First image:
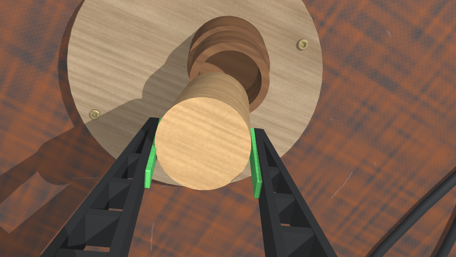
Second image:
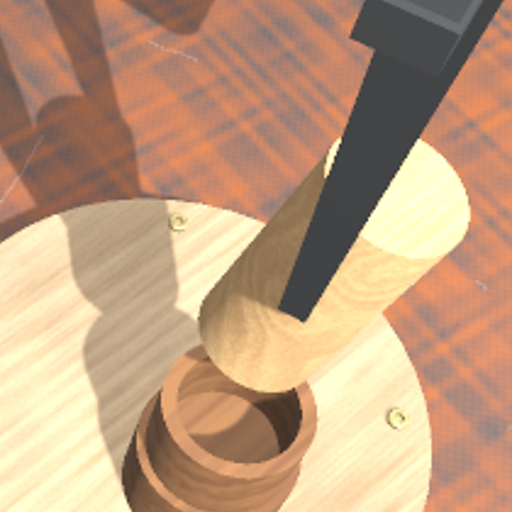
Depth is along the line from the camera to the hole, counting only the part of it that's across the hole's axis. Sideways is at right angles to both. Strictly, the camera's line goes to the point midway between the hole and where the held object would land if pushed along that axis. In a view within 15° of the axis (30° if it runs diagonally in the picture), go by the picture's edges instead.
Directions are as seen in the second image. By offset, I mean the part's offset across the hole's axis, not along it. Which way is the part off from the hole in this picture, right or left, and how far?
Left, 3.1 mm
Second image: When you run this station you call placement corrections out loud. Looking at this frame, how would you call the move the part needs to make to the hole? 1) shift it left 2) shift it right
2
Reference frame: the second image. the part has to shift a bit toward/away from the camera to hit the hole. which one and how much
toward, 5.6 mm
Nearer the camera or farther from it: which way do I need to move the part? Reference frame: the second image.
Nearer the camera.
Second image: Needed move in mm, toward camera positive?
5.6 mm
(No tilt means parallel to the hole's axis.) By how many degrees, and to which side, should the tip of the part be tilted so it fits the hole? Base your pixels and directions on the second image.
11° to the right
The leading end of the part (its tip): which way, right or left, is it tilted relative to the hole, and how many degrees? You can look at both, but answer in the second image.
Left, 11°
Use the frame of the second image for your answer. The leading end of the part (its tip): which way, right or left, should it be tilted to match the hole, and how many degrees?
Right, 11°
